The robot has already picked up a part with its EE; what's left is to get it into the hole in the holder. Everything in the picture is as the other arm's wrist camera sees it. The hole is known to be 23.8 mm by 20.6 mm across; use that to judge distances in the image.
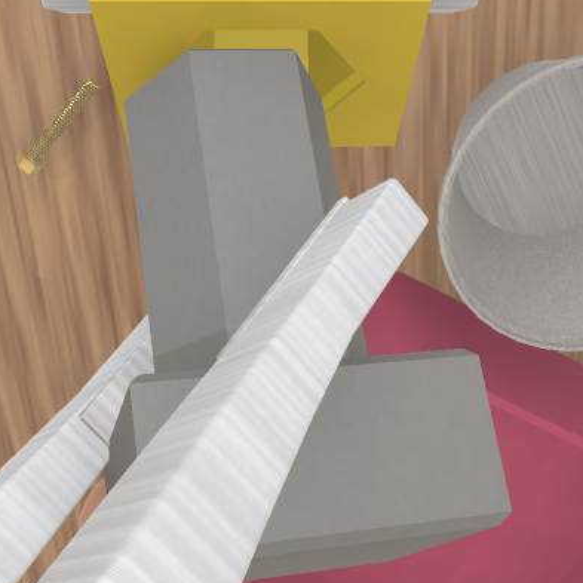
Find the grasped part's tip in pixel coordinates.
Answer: (224, 95)
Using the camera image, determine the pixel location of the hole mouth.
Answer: (261, 83)
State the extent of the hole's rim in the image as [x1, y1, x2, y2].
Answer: [161, 30, 360, 127]
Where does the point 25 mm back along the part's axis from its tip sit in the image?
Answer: (255, 303)
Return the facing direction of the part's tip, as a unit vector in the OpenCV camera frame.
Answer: [-0.15, -0.94, 0.30]
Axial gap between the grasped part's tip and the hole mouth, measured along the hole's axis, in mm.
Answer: 1.6 mm
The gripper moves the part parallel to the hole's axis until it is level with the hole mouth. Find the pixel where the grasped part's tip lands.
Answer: (224, 83)
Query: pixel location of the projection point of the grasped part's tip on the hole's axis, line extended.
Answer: (261, 95)
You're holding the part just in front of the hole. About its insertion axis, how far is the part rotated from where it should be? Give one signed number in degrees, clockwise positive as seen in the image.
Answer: +13°
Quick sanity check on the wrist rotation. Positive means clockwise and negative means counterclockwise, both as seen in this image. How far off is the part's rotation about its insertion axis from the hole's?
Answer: 13°
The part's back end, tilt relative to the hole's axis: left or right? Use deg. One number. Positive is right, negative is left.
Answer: +8
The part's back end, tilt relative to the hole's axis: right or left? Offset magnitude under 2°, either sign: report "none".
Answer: Right
